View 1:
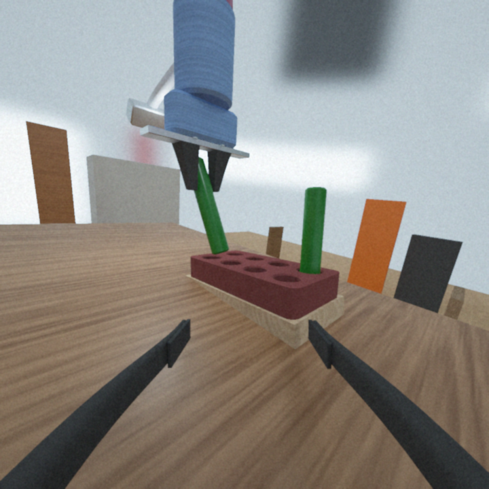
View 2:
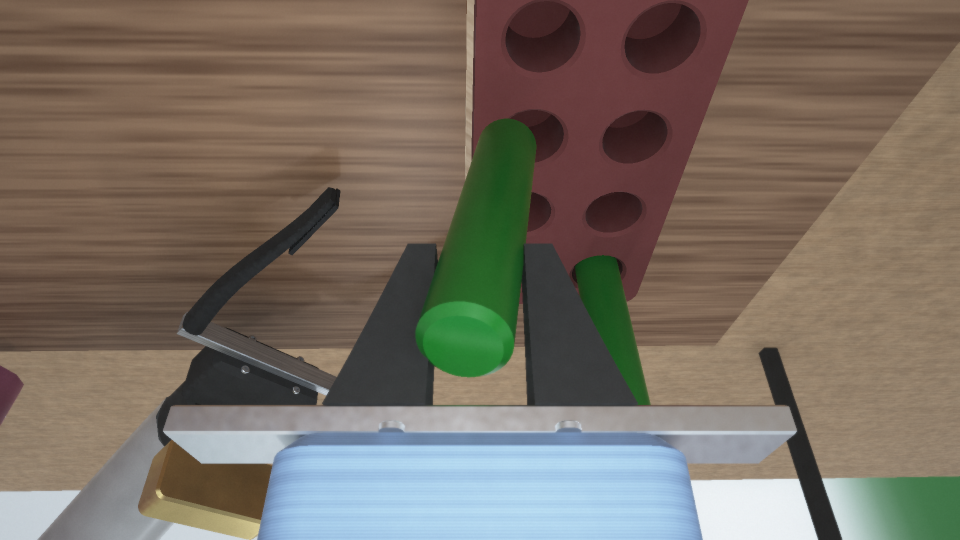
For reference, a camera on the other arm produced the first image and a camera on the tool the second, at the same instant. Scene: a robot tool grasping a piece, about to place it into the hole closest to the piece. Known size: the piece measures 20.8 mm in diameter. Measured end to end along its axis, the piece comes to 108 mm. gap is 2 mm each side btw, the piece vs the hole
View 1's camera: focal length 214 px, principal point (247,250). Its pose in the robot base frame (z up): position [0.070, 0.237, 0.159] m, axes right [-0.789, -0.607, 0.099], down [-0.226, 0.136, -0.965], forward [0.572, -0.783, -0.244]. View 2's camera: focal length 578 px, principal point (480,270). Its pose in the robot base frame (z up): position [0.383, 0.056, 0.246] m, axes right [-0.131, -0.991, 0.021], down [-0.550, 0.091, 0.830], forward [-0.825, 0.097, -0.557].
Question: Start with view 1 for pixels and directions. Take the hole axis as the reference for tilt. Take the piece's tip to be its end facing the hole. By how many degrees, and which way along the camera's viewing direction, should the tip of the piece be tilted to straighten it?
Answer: 7° away from the camera
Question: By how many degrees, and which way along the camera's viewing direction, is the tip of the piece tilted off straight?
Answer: 7° toward the camera
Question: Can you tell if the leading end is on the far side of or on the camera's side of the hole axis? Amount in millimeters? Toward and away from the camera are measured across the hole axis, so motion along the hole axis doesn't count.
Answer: camera's side, 1.1 mm
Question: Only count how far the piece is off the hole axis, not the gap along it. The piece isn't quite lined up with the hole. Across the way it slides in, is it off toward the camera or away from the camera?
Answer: toward
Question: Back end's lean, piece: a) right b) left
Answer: b
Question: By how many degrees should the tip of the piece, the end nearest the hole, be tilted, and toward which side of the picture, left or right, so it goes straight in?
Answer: 16° to the left
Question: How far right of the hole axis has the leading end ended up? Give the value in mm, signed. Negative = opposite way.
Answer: -12.2
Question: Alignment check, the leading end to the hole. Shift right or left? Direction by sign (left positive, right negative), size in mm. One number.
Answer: -12.2
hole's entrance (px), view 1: (231,262)
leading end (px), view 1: (221,252)
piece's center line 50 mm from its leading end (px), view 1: (208,210)
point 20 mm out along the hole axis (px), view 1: (231,245)
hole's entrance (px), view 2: (531,140)
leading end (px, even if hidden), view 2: (507,144)
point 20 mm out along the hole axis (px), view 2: (536,174)
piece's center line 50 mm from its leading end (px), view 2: (492,211)
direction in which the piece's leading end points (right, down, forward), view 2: [0.12, -0.56, 0.82]
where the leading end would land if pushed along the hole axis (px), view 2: (505,125)
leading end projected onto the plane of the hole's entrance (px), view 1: (221,262)
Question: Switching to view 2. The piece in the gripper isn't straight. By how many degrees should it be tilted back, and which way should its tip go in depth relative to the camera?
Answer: 16°, tip toward the camera
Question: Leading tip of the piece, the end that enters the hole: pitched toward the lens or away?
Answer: Away
